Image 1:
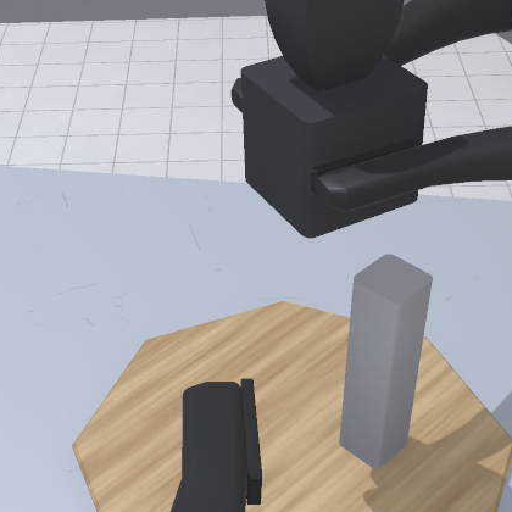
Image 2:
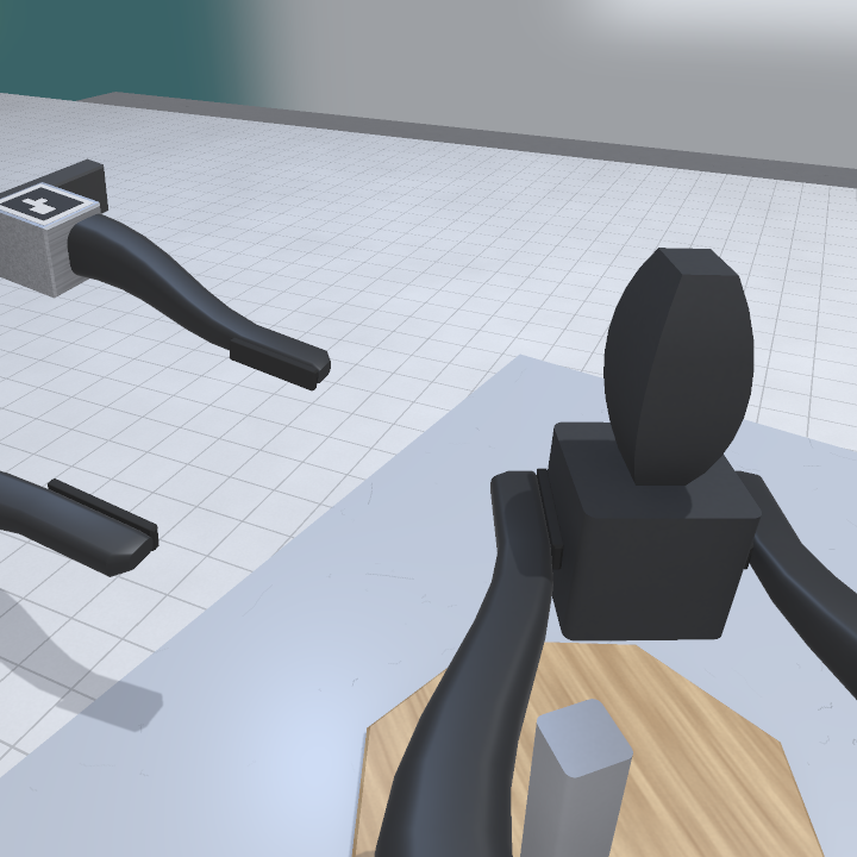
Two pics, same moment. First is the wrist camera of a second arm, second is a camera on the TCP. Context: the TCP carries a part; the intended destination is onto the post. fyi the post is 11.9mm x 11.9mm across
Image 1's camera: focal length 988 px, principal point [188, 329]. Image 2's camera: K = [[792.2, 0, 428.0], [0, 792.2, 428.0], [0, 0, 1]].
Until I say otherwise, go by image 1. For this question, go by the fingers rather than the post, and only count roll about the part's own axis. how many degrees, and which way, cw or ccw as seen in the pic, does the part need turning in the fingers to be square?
3.1° cw

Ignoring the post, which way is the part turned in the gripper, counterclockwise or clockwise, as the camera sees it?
It's turned counterclockwise in the gripper.

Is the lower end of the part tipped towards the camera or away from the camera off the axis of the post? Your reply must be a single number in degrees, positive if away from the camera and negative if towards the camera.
-1.2

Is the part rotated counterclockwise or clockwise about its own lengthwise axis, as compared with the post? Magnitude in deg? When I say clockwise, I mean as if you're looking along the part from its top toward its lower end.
Clockwise, 17.4°

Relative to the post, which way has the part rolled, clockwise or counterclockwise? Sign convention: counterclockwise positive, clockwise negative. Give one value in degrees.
-17.4

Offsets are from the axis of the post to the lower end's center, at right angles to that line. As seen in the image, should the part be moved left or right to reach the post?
Right

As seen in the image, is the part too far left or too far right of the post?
Too far left

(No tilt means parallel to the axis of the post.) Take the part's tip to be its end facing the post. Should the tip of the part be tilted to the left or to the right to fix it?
The tip should be tilted to the left.

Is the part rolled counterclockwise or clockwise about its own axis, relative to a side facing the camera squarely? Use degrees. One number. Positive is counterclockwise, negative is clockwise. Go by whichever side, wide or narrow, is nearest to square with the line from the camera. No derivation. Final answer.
32.5
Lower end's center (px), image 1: [329, 189]
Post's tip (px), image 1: [393, 277]
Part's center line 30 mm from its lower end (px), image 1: [332, 36]
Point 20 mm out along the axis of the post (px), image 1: [403, 193]
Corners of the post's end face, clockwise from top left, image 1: [350, 278], [388, 251], [436, 277], [398, 305]
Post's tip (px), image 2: [584, 736]
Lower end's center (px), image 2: [623, 584]
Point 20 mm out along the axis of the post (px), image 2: [599, 649]
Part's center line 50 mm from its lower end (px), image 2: [691, 284]
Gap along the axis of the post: 21.0 mm
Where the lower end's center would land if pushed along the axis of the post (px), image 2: [606, 674]
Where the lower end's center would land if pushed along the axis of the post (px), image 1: [323, 278]
